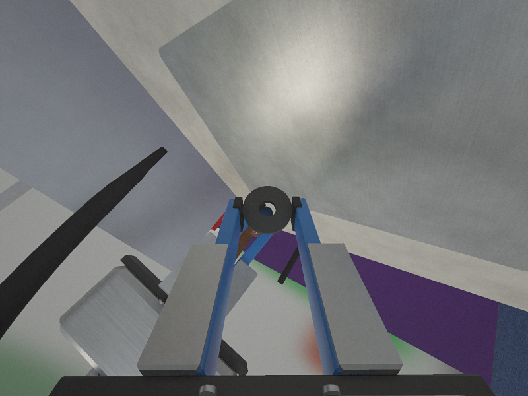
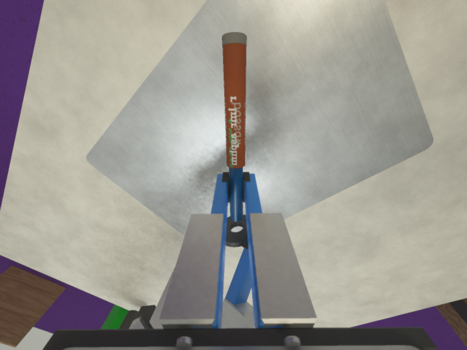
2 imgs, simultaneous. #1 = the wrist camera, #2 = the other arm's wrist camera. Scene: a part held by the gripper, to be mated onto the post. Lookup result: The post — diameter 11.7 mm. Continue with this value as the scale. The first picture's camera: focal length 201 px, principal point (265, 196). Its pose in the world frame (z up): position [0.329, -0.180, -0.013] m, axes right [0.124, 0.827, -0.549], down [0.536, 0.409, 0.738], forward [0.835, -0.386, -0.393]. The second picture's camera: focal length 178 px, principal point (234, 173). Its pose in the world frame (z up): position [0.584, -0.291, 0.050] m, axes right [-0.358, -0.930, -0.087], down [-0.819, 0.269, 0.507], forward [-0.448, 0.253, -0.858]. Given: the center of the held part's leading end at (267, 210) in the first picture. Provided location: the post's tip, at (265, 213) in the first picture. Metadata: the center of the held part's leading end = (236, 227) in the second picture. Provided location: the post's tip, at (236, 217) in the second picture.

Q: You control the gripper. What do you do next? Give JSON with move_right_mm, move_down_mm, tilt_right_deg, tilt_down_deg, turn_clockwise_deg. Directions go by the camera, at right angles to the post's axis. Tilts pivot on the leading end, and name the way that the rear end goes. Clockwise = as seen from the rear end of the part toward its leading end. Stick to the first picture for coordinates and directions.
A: {"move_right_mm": 0.0, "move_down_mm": -0.4, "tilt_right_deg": 6, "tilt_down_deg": 6, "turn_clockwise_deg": 0}
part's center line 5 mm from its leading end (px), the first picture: (267, 208)
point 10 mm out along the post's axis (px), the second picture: (236, 226)
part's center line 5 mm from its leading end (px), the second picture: (237, 231)
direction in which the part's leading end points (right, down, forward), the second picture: [-0.17, -0.89, -0.42]
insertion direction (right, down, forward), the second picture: [-0.01, -0.91, -0.41]
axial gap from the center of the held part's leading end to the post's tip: 10.8 mm
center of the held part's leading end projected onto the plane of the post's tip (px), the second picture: (236, 217)
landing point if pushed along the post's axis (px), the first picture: (266, 213)
